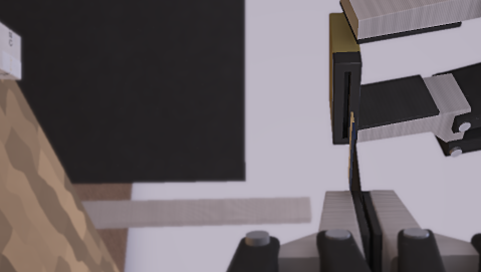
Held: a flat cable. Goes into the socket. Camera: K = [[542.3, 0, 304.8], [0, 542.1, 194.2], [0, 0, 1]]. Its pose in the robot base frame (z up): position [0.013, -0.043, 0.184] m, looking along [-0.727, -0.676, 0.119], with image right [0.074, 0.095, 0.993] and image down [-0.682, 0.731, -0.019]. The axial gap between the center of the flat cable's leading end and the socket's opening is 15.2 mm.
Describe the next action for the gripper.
It's lined up and straight, so push it straight in.
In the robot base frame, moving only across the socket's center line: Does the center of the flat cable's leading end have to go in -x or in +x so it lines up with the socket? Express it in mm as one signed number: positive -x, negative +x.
0
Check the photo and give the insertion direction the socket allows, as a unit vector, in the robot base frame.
[0.13, -0.99, 0.05]
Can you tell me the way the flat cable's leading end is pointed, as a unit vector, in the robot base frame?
[0.13, -0.99, 0.05]
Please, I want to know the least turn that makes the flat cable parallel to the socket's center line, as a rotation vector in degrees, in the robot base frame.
[0, 0, 0]
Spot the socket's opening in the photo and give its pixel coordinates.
(346, 108)
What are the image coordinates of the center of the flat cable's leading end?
(350, 145)
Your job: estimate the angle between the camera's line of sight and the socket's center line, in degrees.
46.0°
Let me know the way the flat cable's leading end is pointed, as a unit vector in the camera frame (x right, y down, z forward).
[-0.03, -0.81, 0.58]
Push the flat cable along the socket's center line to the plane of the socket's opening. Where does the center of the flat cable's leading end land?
(346, 108)
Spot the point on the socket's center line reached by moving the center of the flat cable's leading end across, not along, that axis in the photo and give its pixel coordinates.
(350, 145)
